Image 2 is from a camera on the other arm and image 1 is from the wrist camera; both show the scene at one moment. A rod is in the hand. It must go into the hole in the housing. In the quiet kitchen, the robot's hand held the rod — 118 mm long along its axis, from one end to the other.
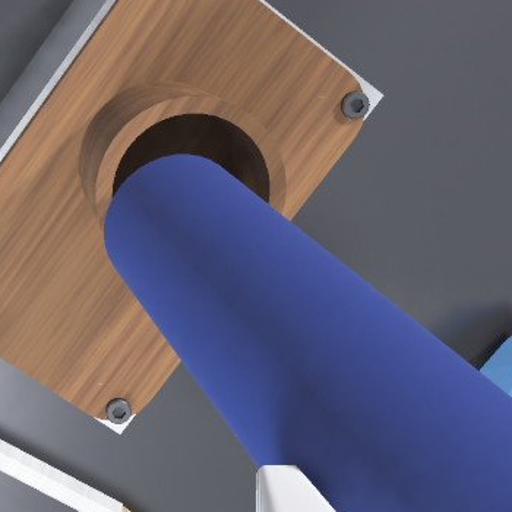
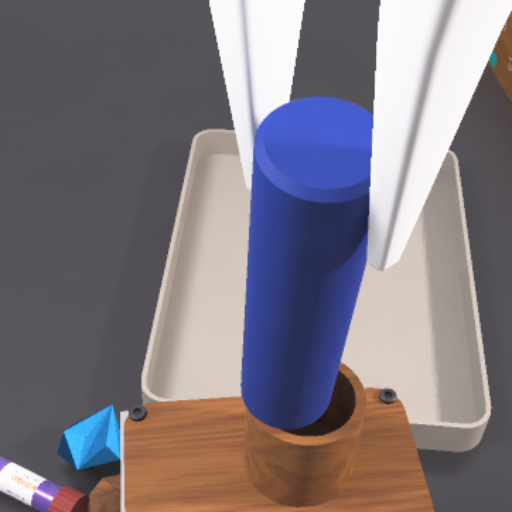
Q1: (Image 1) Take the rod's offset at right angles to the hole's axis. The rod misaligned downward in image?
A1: Yes

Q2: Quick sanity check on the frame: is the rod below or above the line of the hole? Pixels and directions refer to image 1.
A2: Below

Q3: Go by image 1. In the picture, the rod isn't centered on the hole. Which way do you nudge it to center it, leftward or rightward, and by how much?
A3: Rightward, 4.7 mm

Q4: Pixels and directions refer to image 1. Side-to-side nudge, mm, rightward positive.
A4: 4.7 mm

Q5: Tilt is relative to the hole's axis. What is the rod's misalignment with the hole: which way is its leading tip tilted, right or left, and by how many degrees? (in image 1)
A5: Left, 9.3 degrees

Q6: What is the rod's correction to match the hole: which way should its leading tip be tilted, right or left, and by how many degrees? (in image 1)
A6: Right, 9.3 degrees

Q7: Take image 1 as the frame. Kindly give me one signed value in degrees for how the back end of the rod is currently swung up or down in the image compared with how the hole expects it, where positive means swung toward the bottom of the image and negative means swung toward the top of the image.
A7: +8.2°
